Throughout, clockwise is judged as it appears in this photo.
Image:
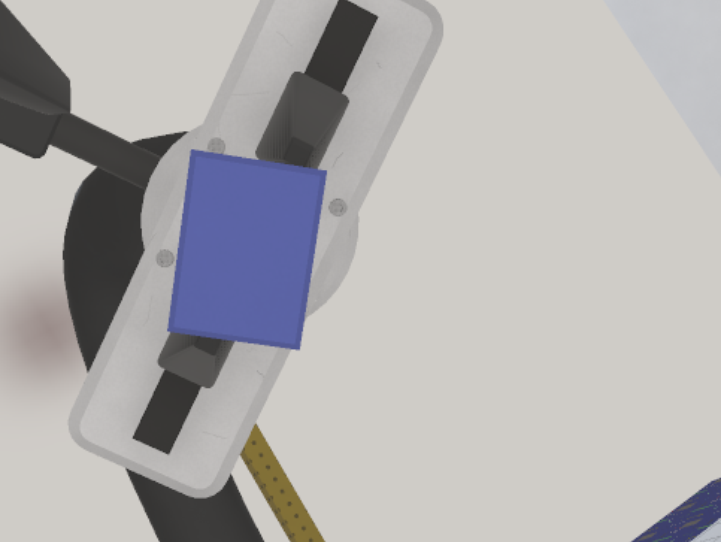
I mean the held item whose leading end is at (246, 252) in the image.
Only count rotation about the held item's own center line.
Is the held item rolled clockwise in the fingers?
no

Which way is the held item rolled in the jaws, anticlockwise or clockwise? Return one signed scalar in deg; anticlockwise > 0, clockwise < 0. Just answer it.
17
